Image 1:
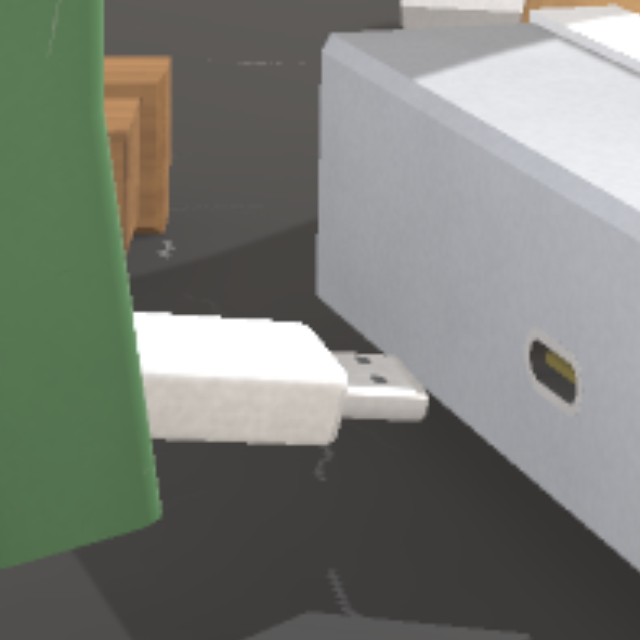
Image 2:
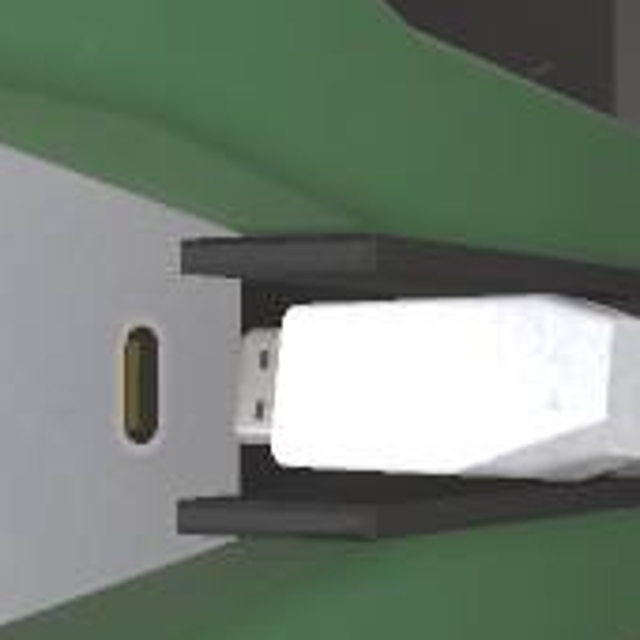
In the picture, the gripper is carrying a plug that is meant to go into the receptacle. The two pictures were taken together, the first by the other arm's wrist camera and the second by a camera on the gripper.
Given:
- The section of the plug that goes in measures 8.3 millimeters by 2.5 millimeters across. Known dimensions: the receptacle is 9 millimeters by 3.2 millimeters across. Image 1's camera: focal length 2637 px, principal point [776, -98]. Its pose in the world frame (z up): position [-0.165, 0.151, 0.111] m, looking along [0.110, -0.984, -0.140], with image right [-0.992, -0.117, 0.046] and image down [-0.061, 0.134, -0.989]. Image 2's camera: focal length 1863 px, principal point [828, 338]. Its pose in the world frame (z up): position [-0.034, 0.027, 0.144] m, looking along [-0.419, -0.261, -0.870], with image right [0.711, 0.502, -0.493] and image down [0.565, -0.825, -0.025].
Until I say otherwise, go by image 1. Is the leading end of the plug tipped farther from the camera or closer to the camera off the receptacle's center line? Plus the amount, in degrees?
3° farther

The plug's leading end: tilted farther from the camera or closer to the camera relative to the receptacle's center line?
farther

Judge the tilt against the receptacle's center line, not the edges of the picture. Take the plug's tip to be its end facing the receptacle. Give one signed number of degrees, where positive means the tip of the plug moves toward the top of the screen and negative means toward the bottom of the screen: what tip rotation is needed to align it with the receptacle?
9

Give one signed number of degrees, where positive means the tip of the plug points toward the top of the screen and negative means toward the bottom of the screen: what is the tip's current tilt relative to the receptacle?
-9

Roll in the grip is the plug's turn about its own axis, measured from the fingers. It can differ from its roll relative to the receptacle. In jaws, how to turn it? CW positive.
-5°

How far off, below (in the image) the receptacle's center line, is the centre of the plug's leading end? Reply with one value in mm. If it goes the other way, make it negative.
0.0

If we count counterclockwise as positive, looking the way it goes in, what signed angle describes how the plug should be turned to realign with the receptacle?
5°

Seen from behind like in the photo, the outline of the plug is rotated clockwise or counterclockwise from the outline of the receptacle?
clockwise

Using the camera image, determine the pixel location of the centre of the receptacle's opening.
[553, 371]

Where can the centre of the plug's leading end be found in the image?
[409, 388]

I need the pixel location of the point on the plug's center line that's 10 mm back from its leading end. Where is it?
[280, 381]

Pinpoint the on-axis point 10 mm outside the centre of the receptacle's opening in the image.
[428, 386]

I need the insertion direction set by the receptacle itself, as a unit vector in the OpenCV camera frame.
[0.88, -0.03, 0.47]

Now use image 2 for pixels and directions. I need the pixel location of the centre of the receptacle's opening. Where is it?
[141, 385]

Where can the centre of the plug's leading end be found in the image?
[250, 386]

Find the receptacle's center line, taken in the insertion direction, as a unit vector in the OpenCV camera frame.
[-0.87, 0.01, 0.49]

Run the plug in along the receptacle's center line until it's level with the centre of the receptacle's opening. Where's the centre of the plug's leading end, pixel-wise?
[141, 386]

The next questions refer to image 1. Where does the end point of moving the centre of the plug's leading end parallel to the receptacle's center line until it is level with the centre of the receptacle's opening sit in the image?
[552, 370]
